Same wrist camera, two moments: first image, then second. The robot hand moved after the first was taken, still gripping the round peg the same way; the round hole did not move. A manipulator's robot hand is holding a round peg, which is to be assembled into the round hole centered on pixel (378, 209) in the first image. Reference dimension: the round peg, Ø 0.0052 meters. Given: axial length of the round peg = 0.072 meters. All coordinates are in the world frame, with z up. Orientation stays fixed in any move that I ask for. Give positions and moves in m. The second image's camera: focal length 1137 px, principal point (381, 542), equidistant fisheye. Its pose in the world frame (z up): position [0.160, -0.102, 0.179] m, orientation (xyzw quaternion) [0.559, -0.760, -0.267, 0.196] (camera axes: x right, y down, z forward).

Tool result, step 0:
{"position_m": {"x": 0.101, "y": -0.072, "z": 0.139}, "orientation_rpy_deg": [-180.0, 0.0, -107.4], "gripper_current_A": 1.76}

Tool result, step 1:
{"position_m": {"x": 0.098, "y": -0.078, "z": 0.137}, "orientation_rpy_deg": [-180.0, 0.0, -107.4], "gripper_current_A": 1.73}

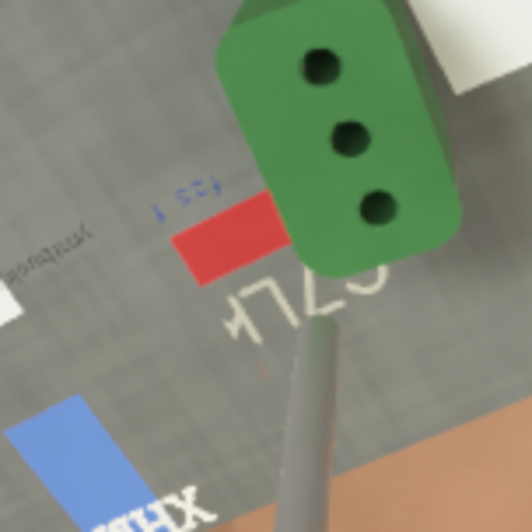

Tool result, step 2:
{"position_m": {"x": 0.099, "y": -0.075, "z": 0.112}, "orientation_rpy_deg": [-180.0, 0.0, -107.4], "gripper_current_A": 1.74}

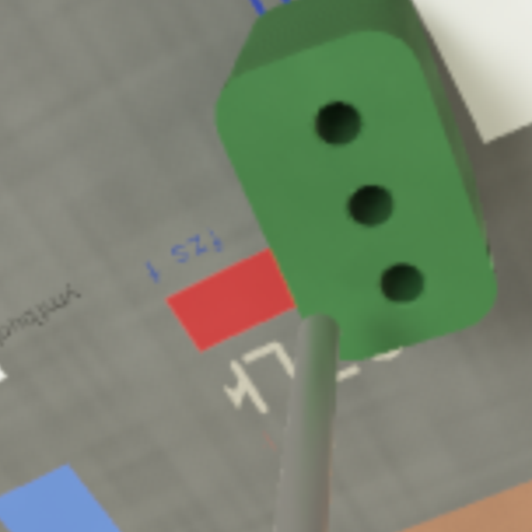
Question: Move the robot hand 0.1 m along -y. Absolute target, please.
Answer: {"x": 0.099, "y": -0.175, "z": 0.112}

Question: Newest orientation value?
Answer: [-180.0, 0.0, -107.4]

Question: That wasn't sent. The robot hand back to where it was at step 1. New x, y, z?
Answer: {"x": 0.098, "y": -0.078, "z": 0.137}
